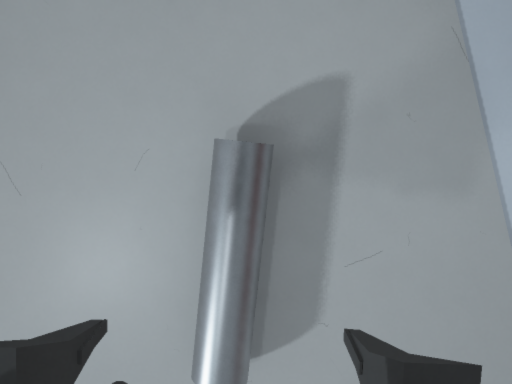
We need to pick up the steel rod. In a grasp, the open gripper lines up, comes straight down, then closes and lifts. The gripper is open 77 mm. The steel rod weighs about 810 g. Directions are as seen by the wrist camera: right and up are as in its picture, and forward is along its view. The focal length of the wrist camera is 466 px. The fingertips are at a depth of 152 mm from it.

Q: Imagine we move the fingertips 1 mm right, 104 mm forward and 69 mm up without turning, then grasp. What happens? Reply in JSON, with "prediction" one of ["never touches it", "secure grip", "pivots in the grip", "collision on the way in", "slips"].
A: {"prediction": "pivots in the grip"}
